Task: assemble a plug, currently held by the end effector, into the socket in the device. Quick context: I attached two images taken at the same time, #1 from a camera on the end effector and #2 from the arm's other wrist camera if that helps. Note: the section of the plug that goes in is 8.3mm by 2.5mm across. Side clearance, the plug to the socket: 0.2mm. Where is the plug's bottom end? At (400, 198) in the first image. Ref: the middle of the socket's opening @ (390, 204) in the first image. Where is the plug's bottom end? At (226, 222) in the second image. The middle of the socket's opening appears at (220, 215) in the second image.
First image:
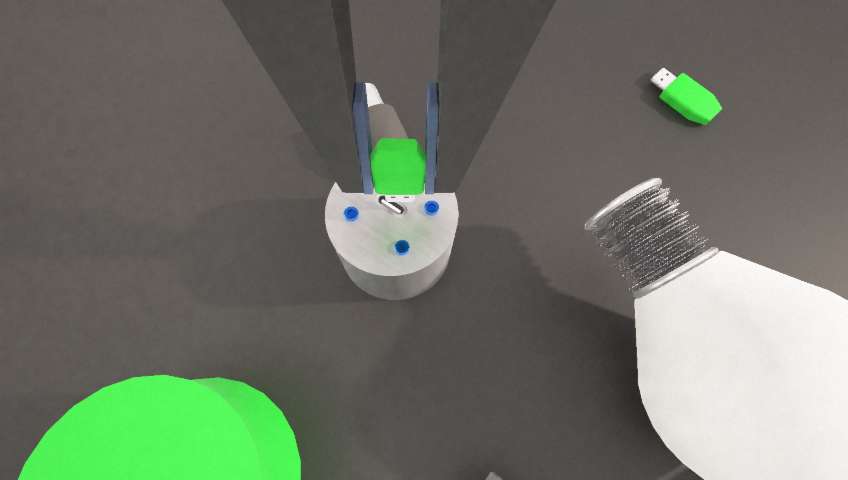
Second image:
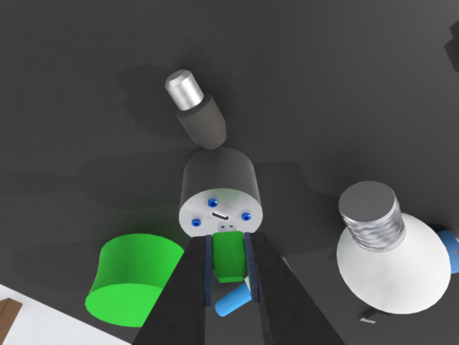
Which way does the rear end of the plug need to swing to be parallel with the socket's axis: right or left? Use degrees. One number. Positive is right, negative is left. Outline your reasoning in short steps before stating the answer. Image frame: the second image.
Tip at (226, 222)
20 mm back along its center line: (229, 261)
If it were straight, that would be at (229, 262)
The difference has a component of 0.4 px right
At about 2.55 px/mm, that's 0.4 / 2.55 = 0.2 mm
Its rear end leans asin(0.2 / 20) = 1° that way, so its tip points left
=> -1

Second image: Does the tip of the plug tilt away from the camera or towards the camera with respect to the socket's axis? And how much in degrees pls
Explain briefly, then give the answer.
If it were straight, the plug would be seen about 50° from end-on
It's seen about 49° from end-on
Its rear end leans 50 - 49 = 1° towards the camera, so its tip points away from the camera
=> 1° away

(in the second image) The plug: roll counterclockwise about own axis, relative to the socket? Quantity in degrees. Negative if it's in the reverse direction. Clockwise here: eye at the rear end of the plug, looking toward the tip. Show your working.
Across its tip, its midline runs from (217, 223) to (235, 222)
Matched to the socket, that would run from (219, 219) to (234, 225)
So it's rolled about 35° counterclockwise
=> 35
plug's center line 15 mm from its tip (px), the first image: (398, 172)
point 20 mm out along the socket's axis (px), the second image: (221, 253)
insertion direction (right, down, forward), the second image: [-0.06, -0.64, 0.77]
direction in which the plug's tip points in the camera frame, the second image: [-0.06, -0.62, 0.78]
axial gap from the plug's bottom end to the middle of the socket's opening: 4.3 mm
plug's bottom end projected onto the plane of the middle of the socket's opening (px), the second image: (226, 215)
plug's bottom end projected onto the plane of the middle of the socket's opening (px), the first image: (400, 204)
